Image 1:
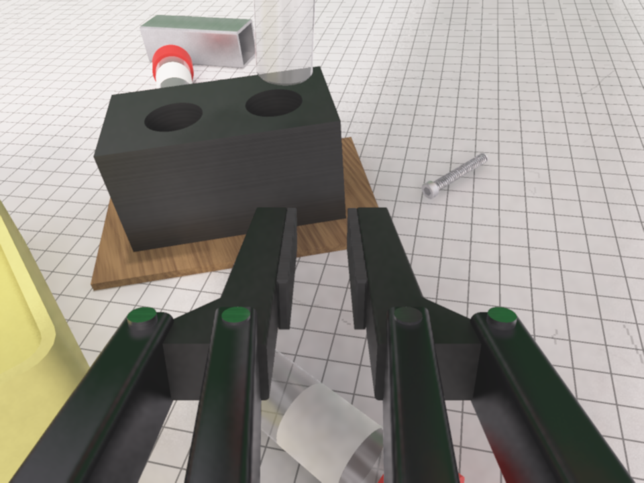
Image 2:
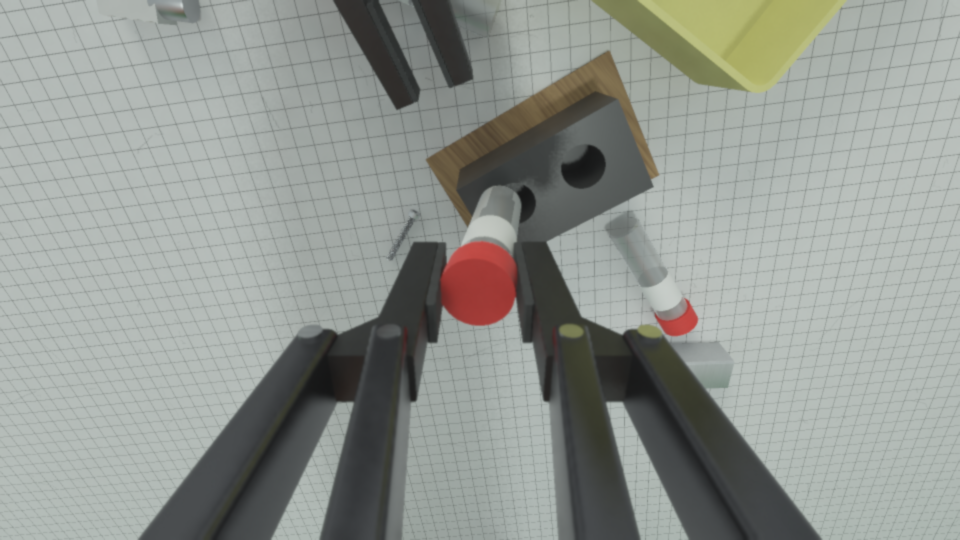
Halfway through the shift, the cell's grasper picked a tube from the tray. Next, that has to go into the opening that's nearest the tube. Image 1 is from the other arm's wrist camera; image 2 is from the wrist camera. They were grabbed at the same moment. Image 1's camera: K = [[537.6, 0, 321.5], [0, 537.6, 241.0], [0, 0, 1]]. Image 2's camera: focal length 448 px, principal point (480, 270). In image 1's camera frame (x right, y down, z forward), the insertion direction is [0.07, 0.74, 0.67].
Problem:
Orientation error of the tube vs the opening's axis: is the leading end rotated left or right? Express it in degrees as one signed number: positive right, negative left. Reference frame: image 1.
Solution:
-7
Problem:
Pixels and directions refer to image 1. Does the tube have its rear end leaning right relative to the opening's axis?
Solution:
Yes
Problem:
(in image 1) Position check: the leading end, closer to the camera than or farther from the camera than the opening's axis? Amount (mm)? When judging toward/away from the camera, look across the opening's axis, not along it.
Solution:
Closer, 6.1 mm
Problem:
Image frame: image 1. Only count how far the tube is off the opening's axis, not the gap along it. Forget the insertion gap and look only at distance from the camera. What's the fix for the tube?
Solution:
Move it away from the camera.
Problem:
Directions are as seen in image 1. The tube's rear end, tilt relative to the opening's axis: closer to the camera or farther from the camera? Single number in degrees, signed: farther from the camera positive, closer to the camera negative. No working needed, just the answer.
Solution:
-3
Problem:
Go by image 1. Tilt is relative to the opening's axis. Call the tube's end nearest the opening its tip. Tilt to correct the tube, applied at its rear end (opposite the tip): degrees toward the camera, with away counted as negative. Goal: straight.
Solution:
-3°
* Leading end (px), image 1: (284, 73)
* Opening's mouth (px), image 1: (273, 102)
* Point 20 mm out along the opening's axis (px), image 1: (264, 40)
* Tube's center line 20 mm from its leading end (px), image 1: (284, 4)
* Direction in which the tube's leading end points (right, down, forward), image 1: [-0.05, 0.72, 0.69]
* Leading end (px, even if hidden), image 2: (500, 205)
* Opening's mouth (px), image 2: (514, 204)
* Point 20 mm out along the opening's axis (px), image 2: (518, 220)
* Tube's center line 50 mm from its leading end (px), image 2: (485, 258)
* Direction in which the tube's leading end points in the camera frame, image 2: [0.12, -0.45, 0.88]
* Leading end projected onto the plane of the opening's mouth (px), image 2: (498, 196)
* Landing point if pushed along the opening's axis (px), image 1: (288, 109)
